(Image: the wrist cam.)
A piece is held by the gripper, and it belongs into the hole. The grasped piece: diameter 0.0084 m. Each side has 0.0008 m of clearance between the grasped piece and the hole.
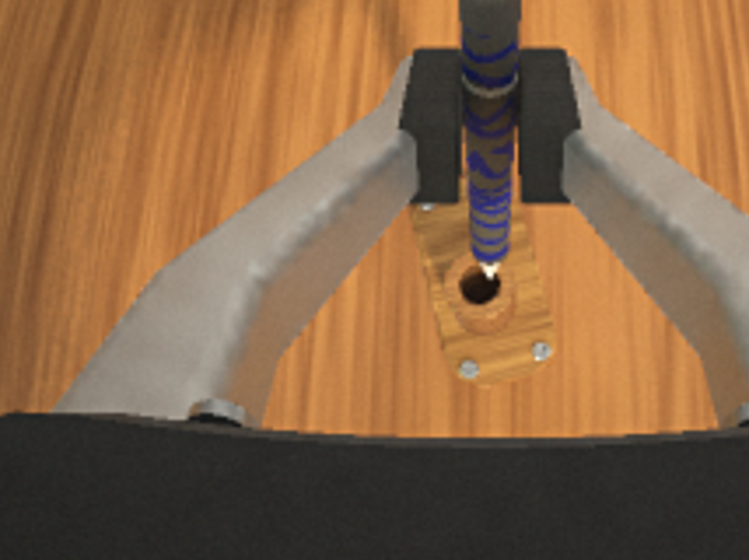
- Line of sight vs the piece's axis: 20°

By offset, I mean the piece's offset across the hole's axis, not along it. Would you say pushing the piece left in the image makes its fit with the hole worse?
No

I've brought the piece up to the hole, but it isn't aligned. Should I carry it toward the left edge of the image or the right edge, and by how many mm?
The left edge, 2.7 mm

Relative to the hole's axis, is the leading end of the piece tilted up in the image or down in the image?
Down

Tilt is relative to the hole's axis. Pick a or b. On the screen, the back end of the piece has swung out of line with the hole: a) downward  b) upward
b

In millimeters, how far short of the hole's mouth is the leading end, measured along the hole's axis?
Unclear when looking along the axis: probably 0 to 11 mm. A look from the side would settle it.
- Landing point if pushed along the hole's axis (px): [490, 279]
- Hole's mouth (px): [479, 283]

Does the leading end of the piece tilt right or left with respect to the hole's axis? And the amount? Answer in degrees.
Left, 2°

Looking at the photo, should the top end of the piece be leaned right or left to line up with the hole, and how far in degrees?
Left, 2°
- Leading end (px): [490, 277]
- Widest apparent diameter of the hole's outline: 41 px
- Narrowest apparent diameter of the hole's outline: 40 px
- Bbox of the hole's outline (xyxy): [458, 264, 499, 303]
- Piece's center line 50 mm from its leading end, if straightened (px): [480, 220]
